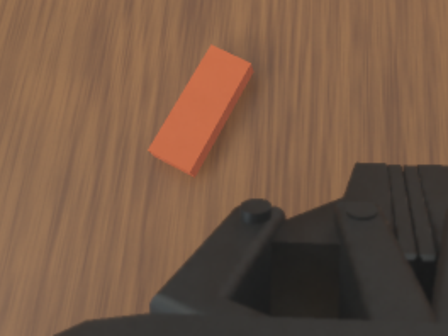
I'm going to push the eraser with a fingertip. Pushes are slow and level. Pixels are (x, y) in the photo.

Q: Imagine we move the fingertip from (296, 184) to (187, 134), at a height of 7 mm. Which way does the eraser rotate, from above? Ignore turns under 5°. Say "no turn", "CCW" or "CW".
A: CW
